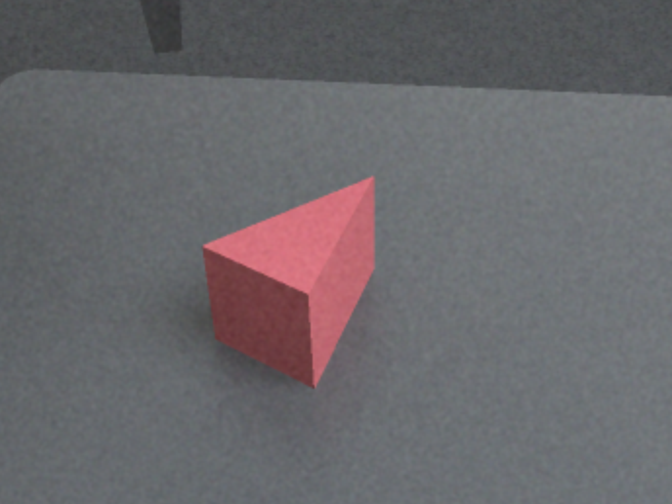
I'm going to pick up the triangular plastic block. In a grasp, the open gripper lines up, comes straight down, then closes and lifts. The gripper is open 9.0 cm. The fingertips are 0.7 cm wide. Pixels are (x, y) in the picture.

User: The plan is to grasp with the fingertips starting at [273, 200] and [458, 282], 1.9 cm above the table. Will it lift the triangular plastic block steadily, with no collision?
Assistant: Yes
